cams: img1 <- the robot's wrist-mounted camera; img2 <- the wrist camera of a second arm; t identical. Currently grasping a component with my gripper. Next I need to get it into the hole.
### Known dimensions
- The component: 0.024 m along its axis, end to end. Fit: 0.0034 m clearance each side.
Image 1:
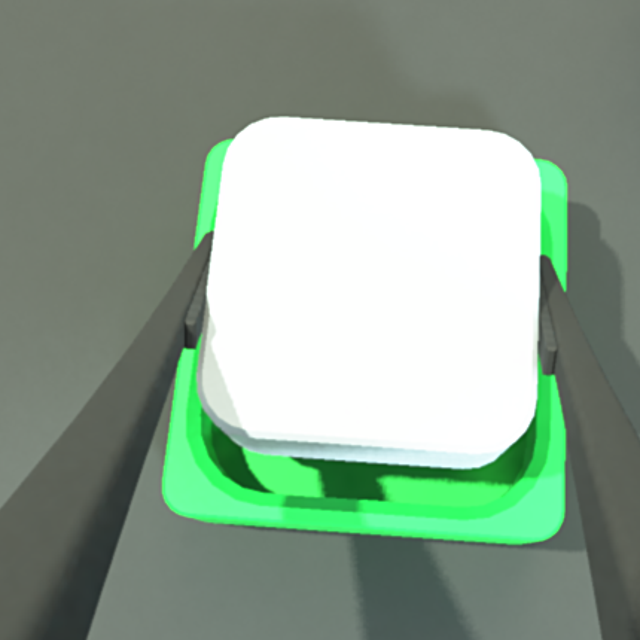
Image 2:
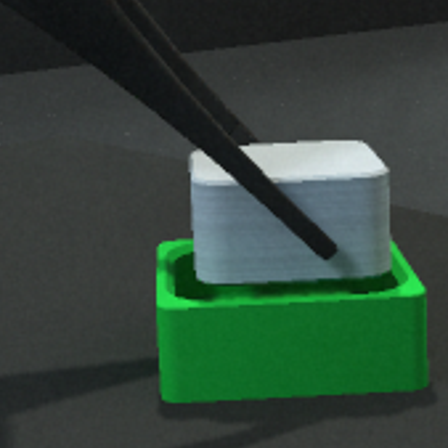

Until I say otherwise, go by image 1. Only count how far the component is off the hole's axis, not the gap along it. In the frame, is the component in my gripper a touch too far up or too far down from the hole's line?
up
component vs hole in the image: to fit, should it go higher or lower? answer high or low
low
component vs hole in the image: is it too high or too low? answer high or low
high
